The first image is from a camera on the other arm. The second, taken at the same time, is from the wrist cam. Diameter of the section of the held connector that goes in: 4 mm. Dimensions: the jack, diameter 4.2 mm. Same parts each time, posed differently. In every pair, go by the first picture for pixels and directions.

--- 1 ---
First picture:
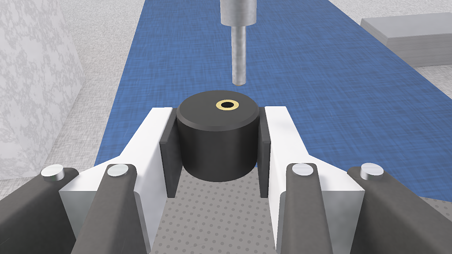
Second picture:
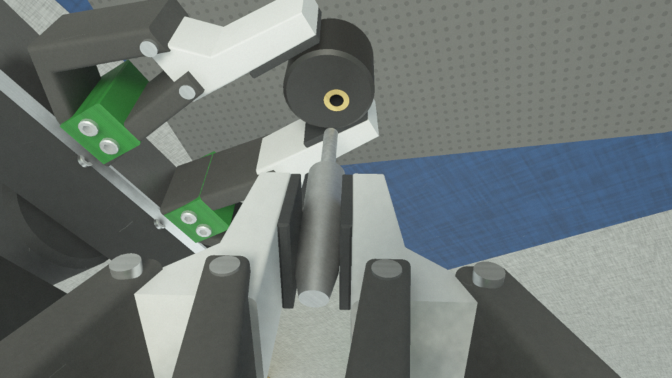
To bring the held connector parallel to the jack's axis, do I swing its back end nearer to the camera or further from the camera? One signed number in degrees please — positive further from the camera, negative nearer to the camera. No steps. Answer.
0.5

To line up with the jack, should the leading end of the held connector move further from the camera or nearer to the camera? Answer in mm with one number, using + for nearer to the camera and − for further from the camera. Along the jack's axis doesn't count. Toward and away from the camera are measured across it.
-3.5

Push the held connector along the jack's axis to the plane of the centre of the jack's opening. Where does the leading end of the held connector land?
x=239, y=110

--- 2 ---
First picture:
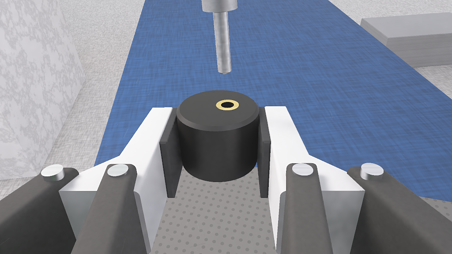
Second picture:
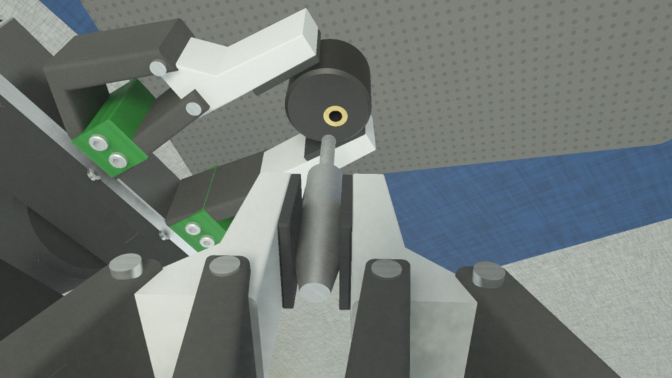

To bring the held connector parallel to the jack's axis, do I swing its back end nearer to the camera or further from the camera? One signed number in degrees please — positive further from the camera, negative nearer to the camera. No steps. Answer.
-1.7

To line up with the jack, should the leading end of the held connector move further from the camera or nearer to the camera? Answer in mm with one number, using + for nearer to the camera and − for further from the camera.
-1.4

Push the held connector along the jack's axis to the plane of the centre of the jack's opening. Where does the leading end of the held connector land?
x=225, y=107

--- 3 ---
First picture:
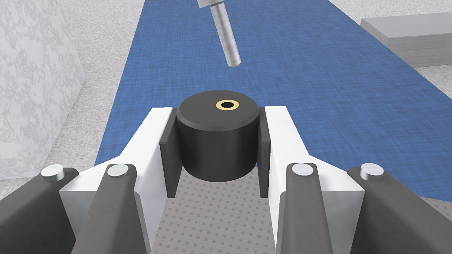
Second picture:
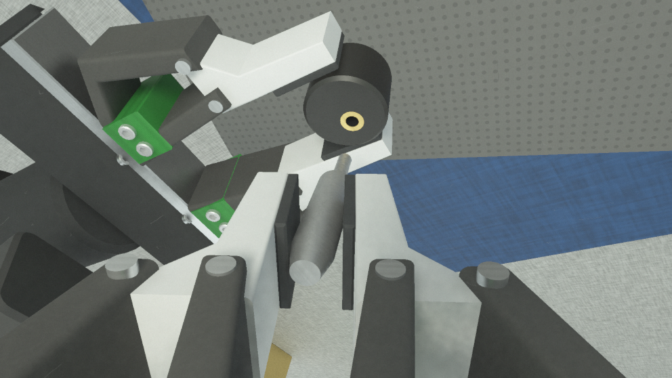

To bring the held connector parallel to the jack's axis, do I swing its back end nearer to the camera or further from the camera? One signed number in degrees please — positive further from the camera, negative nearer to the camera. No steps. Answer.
-8.3

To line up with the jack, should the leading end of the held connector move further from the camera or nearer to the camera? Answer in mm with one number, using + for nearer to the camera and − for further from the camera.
-1.9

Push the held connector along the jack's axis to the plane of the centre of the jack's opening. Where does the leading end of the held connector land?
x=235, y=107

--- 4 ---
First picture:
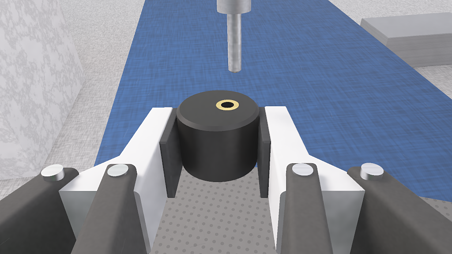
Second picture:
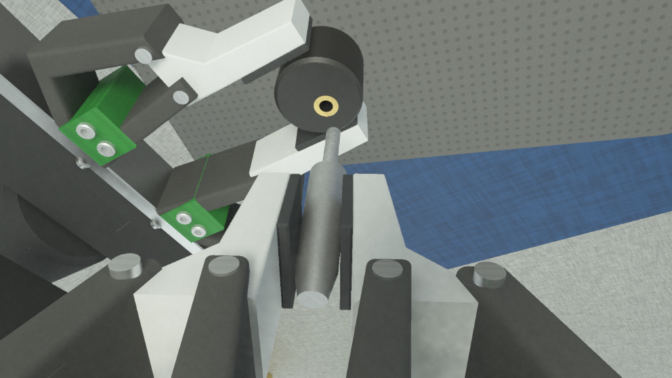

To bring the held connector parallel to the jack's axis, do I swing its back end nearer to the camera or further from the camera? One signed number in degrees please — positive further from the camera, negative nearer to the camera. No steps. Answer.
1.1

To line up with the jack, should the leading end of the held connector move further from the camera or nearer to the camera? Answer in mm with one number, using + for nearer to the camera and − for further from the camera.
1.9

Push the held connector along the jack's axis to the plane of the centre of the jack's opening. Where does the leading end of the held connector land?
x=235, y=102

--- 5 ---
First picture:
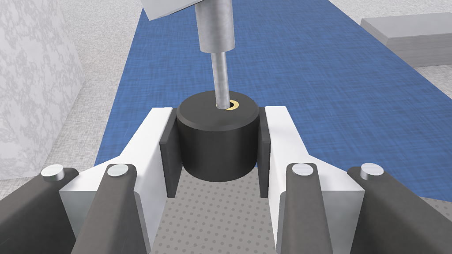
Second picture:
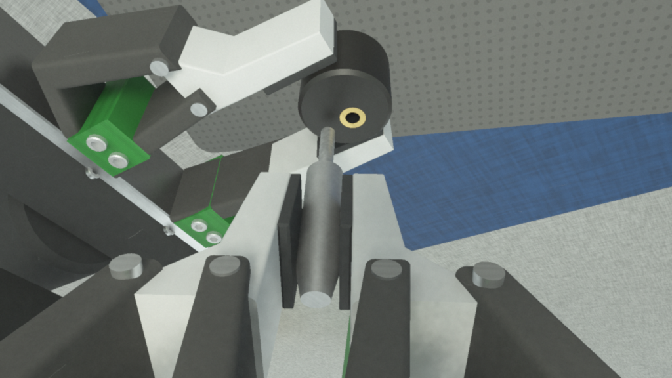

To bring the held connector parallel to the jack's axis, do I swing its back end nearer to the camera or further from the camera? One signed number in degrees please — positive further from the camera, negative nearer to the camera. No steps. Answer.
-2.4

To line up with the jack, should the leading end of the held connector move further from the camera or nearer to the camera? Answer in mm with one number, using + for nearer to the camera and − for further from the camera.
-7.3

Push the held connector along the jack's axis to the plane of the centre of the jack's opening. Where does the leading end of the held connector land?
x=223, y=116
